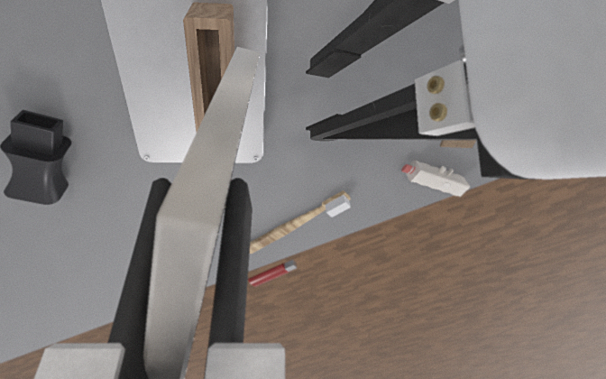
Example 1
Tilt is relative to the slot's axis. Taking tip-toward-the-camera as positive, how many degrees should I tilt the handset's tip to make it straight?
5.8 degrees
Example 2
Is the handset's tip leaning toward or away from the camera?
It's leaning away from the camera.
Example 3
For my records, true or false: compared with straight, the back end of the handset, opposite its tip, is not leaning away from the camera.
True
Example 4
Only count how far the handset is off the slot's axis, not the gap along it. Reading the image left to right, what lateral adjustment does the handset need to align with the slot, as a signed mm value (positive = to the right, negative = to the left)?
-15.0 mm
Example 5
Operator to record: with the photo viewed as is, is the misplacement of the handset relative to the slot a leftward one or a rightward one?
Rightward
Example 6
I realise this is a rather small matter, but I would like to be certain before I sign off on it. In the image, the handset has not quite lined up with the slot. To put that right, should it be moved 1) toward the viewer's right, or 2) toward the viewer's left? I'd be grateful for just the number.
2
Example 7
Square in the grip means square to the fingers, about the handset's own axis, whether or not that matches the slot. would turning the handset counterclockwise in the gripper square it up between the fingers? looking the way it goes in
yes
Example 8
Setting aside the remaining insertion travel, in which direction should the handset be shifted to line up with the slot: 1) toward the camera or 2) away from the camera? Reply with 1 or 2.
2
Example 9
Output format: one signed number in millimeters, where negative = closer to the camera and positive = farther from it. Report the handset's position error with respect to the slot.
-5.1
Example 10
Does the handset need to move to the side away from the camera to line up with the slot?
Yes
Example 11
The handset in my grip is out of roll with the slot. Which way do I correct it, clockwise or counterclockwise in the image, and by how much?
Counterclockwise, by 11.1°.
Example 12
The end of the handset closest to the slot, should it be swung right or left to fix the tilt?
It should be swung left.
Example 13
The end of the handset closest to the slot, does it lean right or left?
It leans right.
